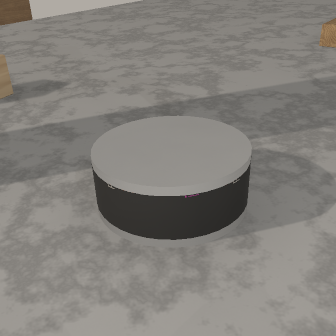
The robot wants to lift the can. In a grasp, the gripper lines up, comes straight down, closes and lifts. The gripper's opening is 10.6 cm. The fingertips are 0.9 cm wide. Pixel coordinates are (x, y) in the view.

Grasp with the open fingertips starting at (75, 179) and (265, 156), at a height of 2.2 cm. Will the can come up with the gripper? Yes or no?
Yes
